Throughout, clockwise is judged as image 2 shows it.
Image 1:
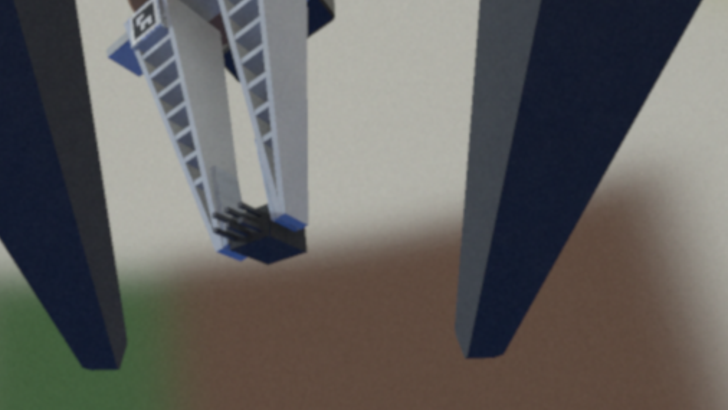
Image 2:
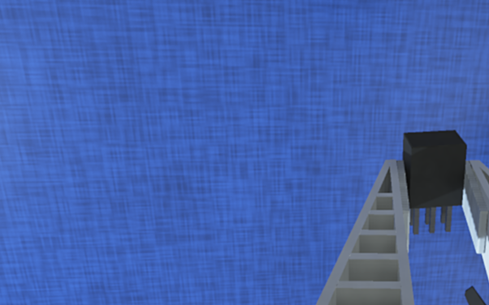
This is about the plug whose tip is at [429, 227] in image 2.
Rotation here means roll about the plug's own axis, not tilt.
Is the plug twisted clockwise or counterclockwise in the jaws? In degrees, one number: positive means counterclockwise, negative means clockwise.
9
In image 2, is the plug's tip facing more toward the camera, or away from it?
Away
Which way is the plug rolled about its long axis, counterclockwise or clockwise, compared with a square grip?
Counterclockwise
